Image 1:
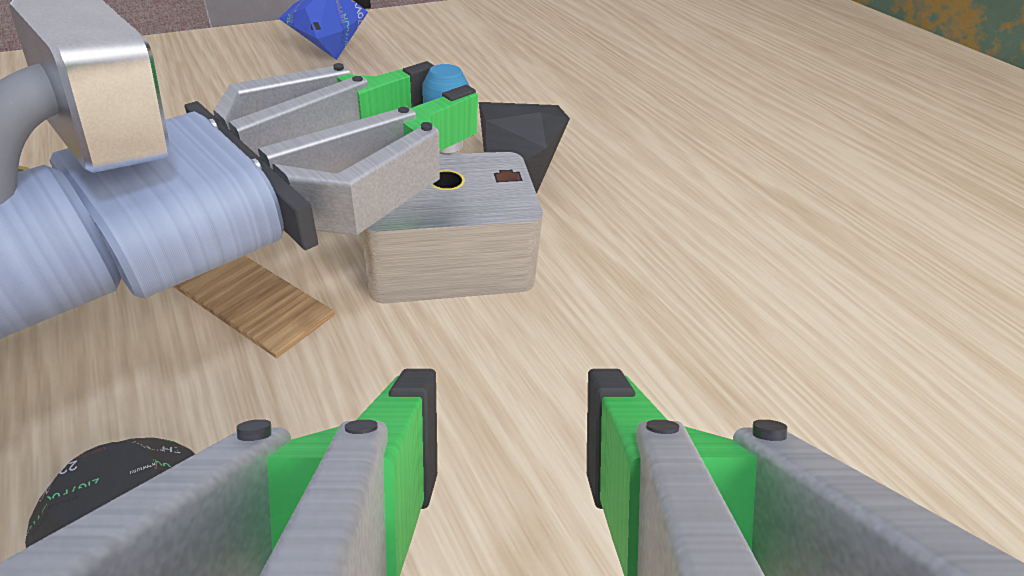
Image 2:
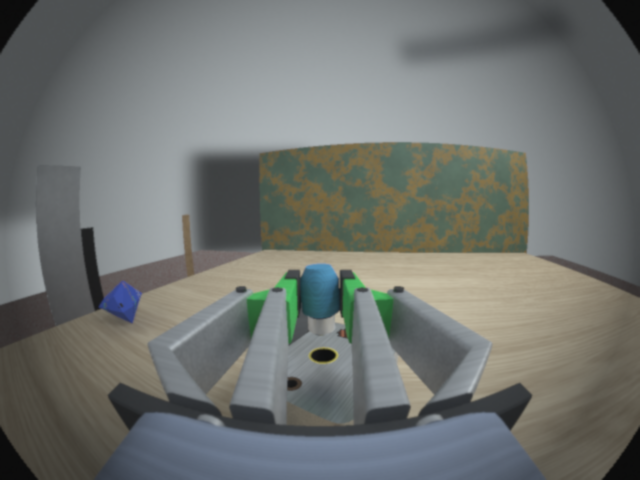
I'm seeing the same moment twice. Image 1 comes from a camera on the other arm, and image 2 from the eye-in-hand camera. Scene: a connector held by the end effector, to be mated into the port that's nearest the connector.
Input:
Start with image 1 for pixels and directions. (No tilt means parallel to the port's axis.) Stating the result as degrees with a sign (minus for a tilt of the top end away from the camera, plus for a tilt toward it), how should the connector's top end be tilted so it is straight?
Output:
+2.2°
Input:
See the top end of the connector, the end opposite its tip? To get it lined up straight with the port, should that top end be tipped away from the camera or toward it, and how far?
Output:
Toward the camera, 2.2 degrees.
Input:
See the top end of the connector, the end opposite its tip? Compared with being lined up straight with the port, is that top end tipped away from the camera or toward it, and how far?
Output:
Away from the camera, 2.2 degrees.
